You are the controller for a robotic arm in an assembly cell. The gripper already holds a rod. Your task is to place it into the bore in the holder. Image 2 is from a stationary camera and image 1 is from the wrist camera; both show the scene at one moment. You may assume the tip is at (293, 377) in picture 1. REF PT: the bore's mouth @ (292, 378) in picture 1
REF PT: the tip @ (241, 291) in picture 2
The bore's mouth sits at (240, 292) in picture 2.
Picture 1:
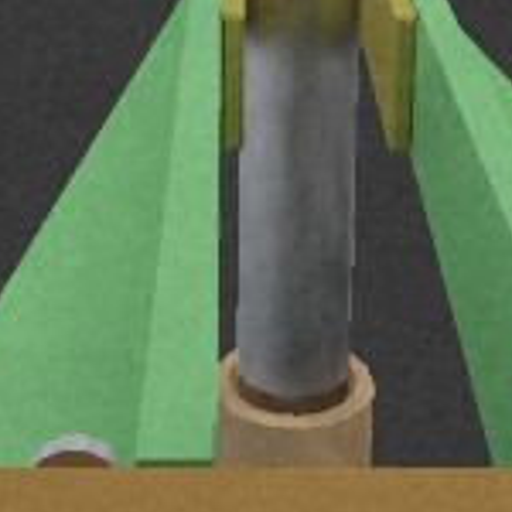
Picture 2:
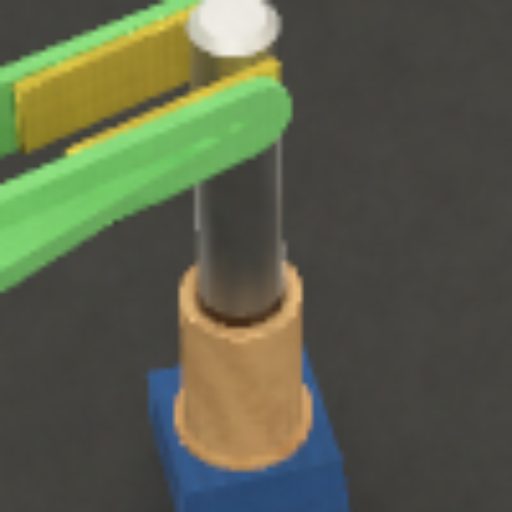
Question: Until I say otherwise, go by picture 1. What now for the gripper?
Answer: It's lined up and straight, so slide it straight in.
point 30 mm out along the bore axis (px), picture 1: (296, 184)
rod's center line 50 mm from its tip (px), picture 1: (299, 45)
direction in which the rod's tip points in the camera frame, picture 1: [-0.01, 0.96, 0.27]
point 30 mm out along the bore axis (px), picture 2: (238, 182)
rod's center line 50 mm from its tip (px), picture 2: (235, 104)
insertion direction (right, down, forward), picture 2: [-0.07, 0.71, 0.70]
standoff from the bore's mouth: 0.2 mm
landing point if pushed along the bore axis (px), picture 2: (241, 292)
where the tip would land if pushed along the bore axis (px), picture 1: (293, 378)
